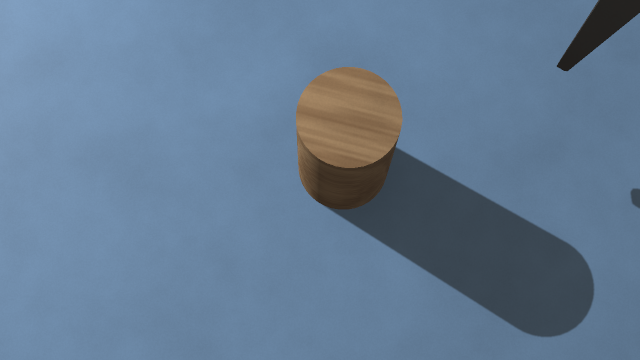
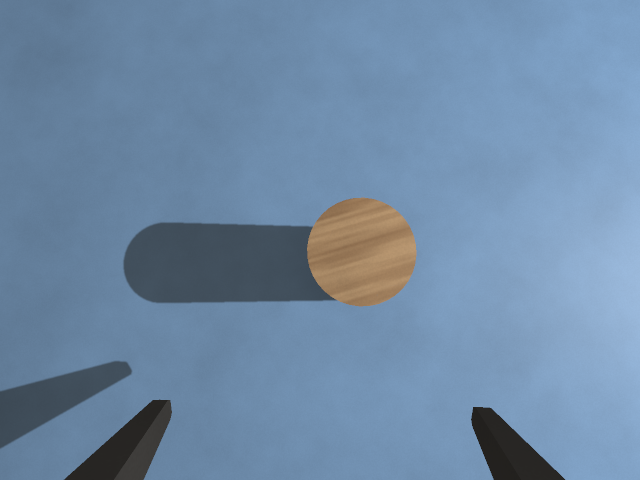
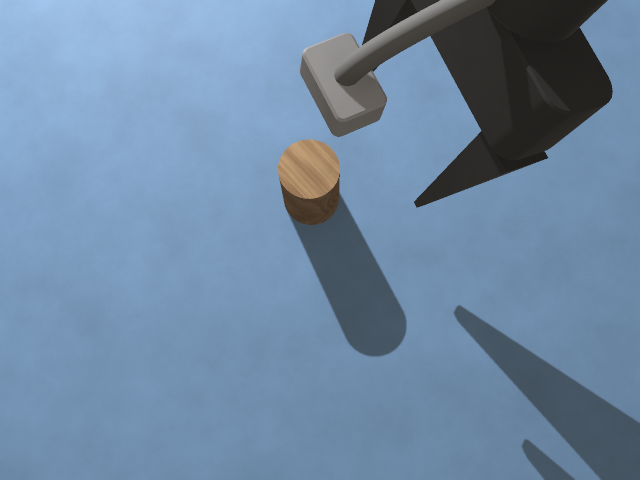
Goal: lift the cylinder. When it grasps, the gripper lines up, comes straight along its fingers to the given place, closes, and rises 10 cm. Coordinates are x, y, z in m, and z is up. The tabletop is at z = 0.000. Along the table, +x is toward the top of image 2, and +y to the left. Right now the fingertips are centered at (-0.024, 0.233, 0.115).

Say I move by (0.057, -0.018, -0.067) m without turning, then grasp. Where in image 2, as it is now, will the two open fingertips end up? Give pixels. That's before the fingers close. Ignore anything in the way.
(261, 251) and (449, 255)

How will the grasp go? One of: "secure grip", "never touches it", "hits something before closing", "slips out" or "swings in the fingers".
secure grip
